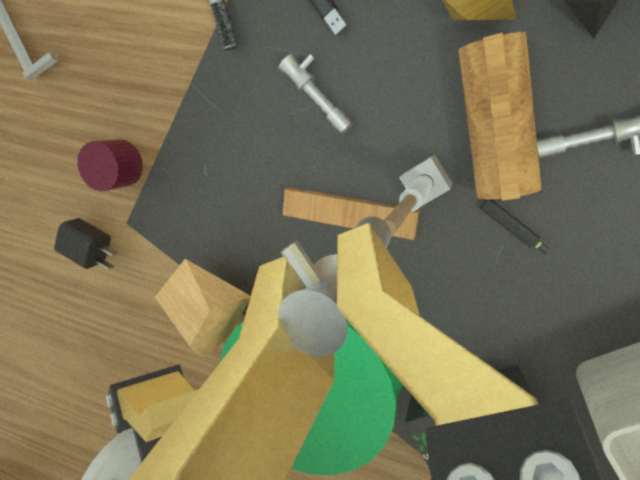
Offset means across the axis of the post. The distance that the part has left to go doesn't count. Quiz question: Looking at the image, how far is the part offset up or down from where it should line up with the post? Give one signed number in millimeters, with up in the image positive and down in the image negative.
+2.7 mm
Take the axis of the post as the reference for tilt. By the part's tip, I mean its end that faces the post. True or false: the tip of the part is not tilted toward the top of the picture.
False
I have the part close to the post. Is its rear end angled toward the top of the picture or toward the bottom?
Bottom
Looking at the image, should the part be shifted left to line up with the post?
No
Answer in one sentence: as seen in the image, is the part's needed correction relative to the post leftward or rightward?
Its needed correction is rightward.
